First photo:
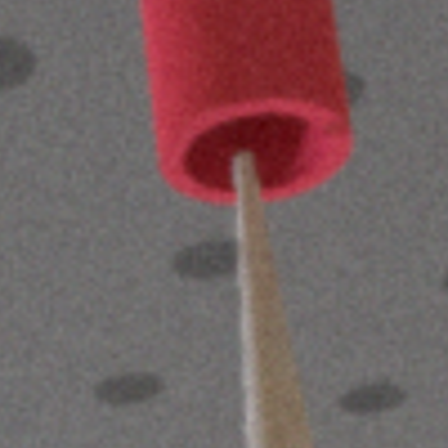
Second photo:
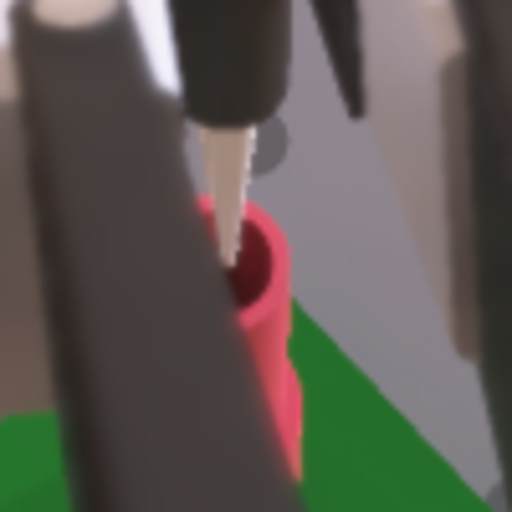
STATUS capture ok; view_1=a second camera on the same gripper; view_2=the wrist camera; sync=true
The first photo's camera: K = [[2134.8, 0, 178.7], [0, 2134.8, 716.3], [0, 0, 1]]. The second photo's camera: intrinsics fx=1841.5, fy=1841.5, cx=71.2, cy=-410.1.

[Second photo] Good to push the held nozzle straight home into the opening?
Yes. It's lined up and straight, so guide it straight in.
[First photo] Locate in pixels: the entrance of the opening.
(256, 154)
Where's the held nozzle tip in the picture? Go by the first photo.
(243, 157)
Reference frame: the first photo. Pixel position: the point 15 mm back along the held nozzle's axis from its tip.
(265, 335)
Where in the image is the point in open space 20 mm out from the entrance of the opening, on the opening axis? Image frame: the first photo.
(287, 393)
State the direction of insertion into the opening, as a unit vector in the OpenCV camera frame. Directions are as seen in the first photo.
[-0.10, -0.96, 0.28]
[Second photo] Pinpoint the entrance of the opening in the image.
(219, 261)
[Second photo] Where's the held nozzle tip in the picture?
(228, 260)
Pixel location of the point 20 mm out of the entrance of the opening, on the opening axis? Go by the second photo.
(217, 173)
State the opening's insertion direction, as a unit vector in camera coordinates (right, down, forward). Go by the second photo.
[0.07, 0.69, 0.72]
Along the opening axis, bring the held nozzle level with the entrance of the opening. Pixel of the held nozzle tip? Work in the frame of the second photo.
(228, 260)
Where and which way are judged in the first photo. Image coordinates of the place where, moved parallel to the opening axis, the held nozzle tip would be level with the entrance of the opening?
(243, 155)
